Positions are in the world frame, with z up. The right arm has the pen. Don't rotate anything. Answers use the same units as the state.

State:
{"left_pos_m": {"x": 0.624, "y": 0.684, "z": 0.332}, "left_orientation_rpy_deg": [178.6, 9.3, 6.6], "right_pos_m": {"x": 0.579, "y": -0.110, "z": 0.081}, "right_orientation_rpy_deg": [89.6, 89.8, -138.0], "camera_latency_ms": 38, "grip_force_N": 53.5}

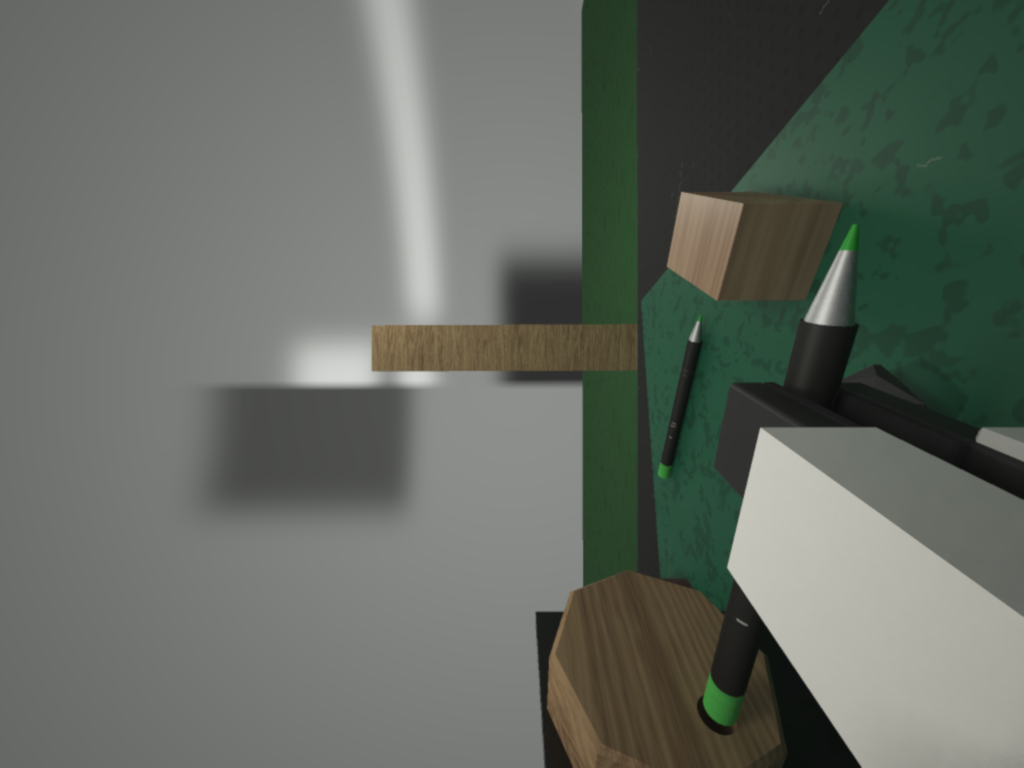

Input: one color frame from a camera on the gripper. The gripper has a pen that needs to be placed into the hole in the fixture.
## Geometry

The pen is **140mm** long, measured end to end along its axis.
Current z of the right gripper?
0.081 m
